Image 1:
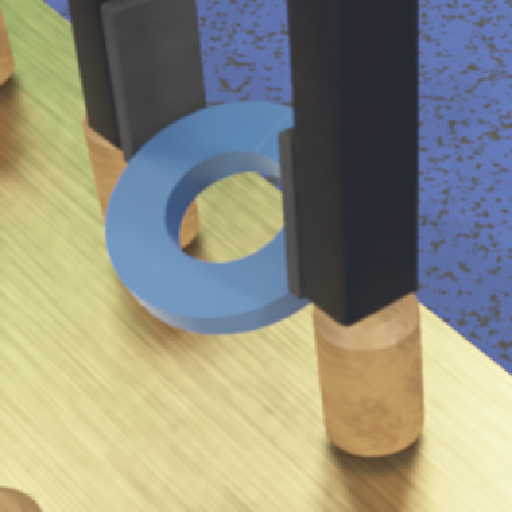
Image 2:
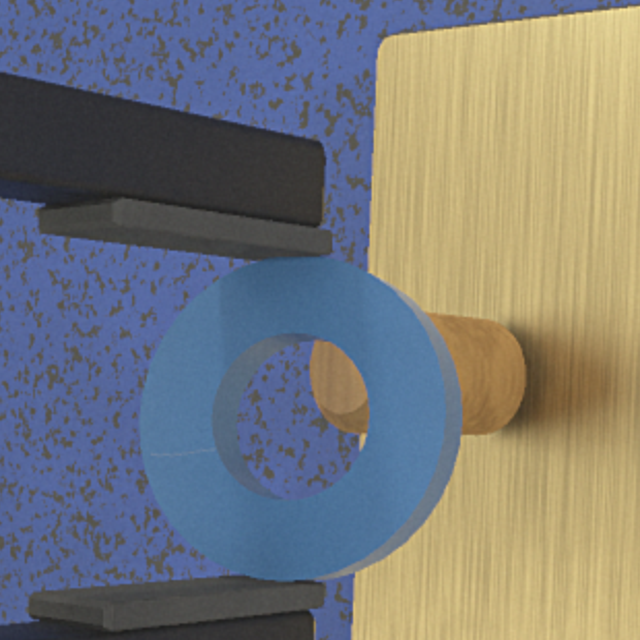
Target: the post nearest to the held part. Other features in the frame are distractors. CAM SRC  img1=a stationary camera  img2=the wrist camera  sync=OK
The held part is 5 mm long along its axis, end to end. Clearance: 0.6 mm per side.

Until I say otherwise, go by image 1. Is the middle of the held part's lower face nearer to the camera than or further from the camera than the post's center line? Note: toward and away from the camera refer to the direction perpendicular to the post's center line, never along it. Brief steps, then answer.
Image 1: leading end at [241, 226], post at [365, 301]
Image 2: leading end at [312, 421], post at [342, 367]
Let g be the gap along the axis, d the offset away from image 1's camera, and s the offset to the right in image 1
s ≈ -13.5 mm
In image 1 it looks 9.7 mm out along the axis: 0.73 g + 0.68 d + 0.03 s = 9.7
In image 2 it looks 5.0 mm across the axis (down is positive): 0.86 d - 0.52 s = 5.0
Solving: g = 16.0 mm, d = -2.3 mm
=> Nearer

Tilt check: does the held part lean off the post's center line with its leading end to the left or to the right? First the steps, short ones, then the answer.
Leading end at [241, 226]
10 mm back along its center line: [211, 180]
If it were straight, that would be at [231, 158]
The difference has a component of 22.6 px to the left
At about 9.31 px/mm, that's 22.6 / 9.31 = 2.4 mm
Its tail end leans asin(2.4 / 10) = 14° that way, so its leading end points to the right
=> Right

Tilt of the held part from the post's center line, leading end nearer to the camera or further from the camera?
Further
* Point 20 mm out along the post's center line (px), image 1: [355, 177]
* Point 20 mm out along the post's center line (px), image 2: [185, 357]
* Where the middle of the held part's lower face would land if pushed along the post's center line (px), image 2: [432, 424]
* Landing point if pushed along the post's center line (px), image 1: [256, 325]

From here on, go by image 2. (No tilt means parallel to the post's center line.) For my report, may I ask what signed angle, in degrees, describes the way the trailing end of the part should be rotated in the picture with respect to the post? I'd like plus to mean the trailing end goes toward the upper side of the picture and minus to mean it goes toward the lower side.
-6°

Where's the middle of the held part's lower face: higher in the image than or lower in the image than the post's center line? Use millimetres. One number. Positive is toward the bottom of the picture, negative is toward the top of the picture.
+5.3
